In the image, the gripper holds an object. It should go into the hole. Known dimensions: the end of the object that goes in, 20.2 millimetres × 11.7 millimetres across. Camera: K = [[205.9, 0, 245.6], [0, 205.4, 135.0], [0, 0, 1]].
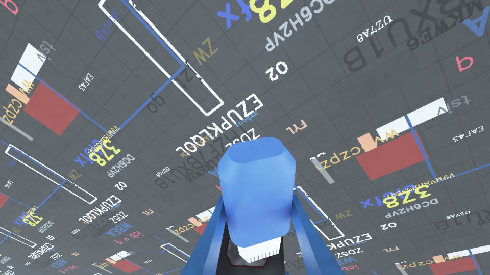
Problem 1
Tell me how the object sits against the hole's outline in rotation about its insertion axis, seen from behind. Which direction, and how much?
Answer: Counterclockwise, 21 degrees
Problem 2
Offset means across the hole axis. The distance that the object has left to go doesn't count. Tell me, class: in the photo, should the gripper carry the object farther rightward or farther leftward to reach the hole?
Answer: It should carry it farther leftward.
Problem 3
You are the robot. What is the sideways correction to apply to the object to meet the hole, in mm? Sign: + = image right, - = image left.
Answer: -5.7 mm
